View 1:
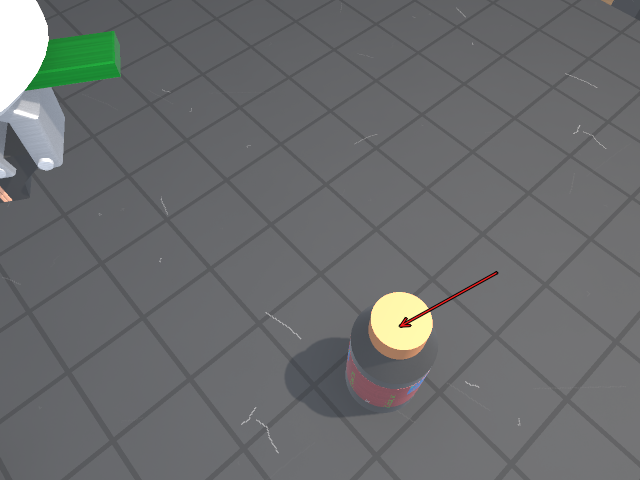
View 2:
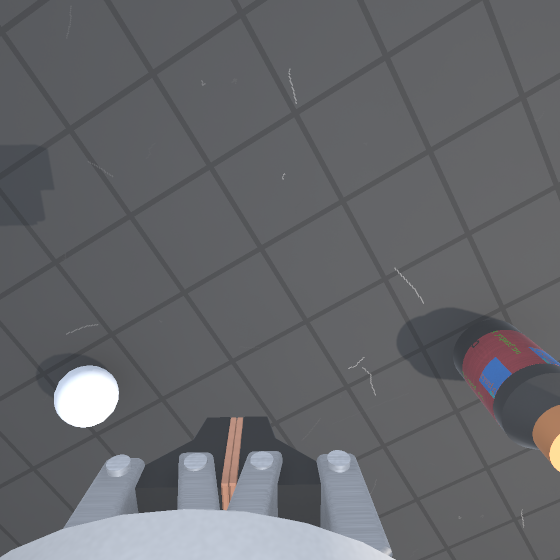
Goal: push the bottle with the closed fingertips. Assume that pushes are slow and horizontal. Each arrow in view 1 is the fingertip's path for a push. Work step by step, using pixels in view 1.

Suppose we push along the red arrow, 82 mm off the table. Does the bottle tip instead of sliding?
Center of mass: (388, 355)
Path: (496, 272) to (400, 325)
The push is 82 mm up, and the edge of the base is 22 mm past the center of mass.
Tipping takes table friction over about 0.3, and most tables have more.
Answer: Yes
